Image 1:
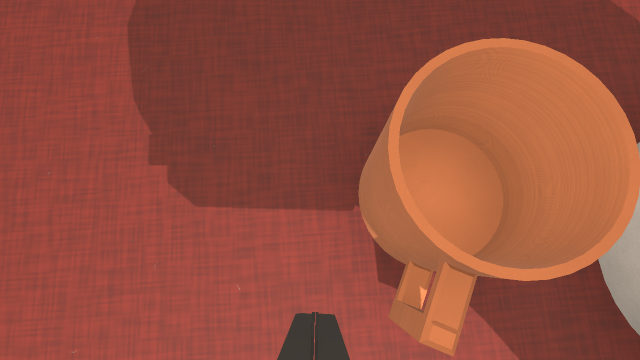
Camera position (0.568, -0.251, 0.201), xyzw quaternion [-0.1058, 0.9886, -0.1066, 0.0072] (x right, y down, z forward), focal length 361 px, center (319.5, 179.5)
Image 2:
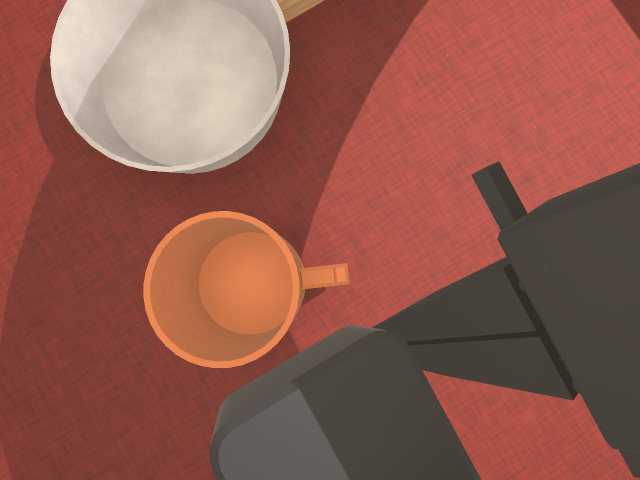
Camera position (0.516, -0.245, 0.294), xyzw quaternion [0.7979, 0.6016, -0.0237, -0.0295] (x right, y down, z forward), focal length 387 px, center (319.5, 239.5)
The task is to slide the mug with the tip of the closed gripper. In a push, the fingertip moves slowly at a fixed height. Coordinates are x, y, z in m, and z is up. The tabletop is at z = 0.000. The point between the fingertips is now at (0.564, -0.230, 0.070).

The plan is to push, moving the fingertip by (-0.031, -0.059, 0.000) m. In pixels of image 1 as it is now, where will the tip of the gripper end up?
(430, 174)

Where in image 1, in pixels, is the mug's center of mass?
(452, 193)

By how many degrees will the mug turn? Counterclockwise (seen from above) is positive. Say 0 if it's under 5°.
-16

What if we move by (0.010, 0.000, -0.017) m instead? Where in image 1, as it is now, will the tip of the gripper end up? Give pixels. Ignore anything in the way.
(290, 308)
